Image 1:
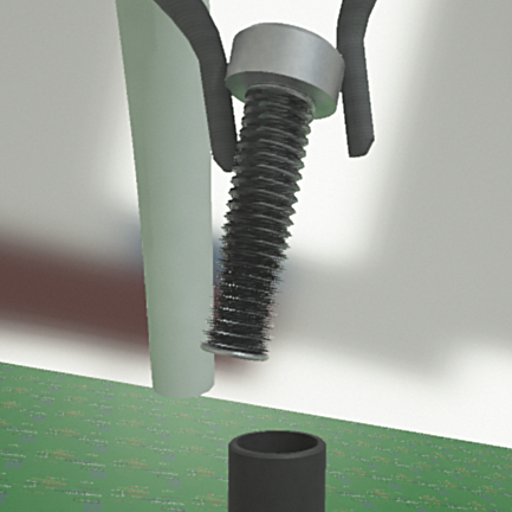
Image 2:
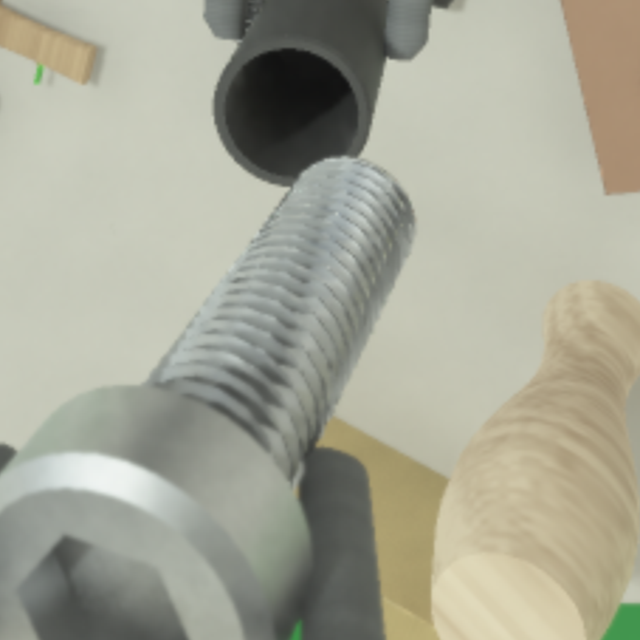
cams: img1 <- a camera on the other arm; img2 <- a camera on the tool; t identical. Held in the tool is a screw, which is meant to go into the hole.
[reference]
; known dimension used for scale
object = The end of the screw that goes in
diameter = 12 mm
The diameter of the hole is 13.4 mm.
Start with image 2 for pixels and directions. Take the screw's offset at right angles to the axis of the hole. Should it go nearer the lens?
Yes
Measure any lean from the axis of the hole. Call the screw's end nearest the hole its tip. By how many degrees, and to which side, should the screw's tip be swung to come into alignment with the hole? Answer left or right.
9 degrees, left
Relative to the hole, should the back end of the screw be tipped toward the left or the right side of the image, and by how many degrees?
Toward the right side, 9 degrees
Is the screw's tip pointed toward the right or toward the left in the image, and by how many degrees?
Toward the right, 9°
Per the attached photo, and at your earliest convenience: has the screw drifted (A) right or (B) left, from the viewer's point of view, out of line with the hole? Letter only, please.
A
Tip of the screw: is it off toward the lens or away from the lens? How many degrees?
Toward the lens, 5°
